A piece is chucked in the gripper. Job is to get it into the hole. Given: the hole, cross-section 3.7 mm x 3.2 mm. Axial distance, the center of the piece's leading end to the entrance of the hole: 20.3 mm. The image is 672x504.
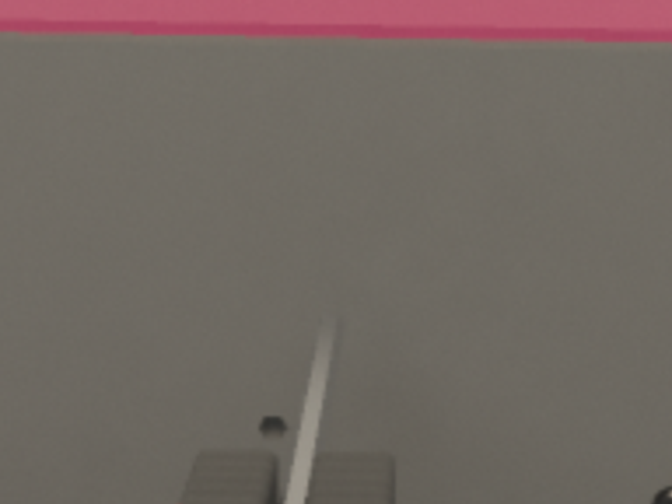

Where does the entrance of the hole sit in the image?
(273, 427)
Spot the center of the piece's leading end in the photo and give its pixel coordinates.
(331, 322)
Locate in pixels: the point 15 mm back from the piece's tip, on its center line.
(316, 403)
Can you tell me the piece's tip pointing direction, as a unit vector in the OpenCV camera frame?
[0.01, -0.33, 0.94]
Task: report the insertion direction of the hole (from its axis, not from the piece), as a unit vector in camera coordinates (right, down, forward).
[0.00, -0.23, 0.97]
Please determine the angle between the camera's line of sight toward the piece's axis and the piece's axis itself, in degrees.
30
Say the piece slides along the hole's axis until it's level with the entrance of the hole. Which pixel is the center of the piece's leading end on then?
(345, 251)
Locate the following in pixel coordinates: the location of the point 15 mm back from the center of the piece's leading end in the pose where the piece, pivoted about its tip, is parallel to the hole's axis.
(318, 388)
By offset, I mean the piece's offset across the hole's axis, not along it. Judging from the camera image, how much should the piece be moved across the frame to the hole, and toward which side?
3.7 mm toward the left
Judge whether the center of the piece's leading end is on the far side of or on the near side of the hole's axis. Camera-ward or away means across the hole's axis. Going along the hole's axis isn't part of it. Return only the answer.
near side
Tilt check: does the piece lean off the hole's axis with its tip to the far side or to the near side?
near side
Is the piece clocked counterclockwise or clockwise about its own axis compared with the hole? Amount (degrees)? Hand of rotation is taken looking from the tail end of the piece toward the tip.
Hard to tell from this view: somewhere between 14 deg clockwise and 23 deg counterclockwise. A closer look or another angle would help.
